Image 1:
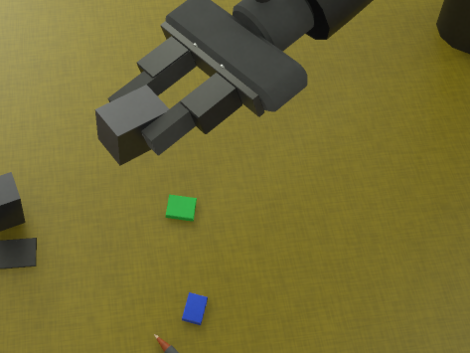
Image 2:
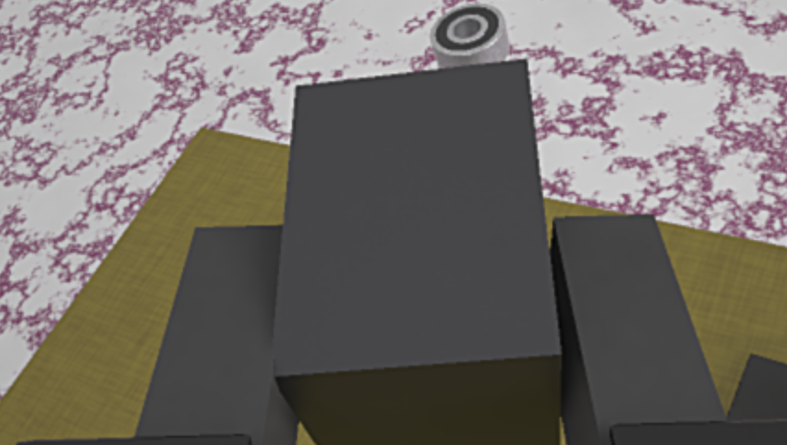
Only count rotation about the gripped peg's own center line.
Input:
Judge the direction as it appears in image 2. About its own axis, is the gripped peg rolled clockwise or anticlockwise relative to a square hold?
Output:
Anticlockwise

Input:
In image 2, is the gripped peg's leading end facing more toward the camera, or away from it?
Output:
Away
